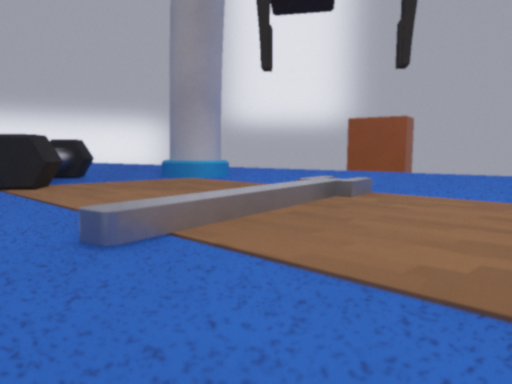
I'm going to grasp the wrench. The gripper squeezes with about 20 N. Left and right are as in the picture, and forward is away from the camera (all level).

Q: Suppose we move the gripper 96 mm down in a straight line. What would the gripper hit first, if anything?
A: The table
